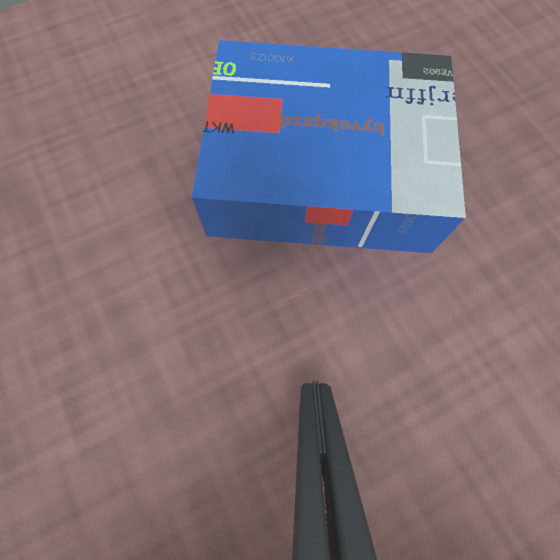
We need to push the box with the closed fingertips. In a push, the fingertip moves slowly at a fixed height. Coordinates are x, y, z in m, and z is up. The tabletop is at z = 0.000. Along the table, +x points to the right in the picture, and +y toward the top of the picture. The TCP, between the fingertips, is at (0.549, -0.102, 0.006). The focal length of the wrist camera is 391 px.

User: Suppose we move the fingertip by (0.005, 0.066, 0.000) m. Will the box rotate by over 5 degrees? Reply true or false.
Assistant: false

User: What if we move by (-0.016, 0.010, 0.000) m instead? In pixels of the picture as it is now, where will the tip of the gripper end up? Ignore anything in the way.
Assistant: (254, 355)

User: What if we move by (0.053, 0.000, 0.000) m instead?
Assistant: (518, 392)
